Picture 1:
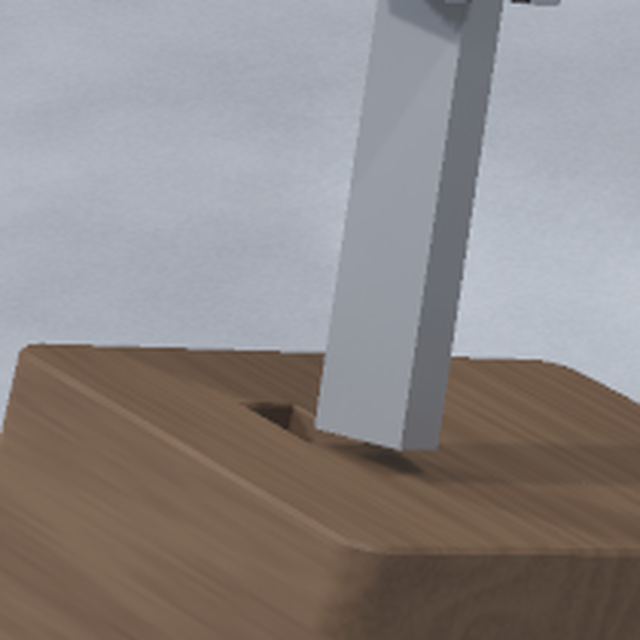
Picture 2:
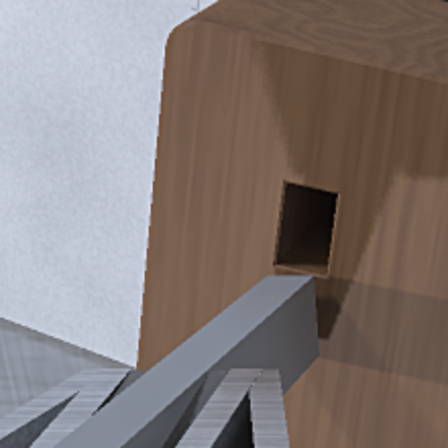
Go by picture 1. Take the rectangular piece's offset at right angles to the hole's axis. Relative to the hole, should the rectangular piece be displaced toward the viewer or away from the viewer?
Away from the viewer
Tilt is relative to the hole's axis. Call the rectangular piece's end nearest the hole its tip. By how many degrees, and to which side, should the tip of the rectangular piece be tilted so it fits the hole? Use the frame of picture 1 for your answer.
5° to the left
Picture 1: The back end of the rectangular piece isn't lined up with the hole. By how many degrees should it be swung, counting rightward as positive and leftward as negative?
+5°
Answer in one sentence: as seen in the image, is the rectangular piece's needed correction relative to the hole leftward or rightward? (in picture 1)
Its needed correction is leftward.
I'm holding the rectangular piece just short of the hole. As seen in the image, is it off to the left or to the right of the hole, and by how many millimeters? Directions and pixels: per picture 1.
To the right, 6.9 mm
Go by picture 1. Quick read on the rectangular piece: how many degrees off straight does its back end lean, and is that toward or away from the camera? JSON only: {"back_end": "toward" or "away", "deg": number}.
{"back_end": "away", "deg": 6}
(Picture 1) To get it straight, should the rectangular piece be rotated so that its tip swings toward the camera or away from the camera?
Away from the camera
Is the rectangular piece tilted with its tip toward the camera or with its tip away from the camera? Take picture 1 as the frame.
It's tilted 6° with its tip toward the camera.
